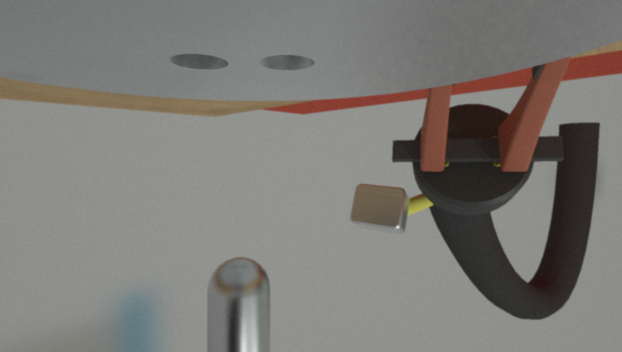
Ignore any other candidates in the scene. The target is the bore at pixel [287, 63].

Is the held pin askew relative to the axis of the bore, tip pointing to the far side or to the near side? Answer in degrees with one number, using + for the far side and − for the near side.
4
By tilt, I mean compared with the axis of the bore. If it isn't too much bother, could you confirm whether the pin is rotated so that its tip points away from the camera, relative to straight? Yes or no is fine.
Yes
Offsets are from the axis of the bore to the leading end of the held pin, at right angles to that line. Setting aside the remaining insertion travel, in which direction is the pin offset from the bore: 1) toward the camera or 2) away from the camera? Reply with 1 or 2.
1
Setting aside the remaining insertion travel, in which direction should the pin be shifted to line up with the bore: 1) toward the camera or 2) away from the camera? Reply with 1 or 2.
2
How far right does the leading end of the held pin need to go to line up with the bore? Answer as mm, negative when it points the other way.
11
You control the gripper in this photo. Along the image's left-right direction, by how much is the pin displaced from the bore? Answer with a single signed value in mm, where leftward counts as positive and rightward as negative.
+11 mm
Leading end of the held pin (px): (239, 258)
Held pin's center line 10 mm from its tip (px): (239, 307)
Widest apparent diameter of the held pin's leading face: 12 px
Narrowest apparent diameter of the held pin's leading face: 3 px
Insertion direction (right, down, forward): [-0.01, -1.00, -0.06]
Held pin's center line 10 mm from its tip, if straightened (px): (240, 306)
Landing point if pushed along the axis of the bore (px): (234, 45)
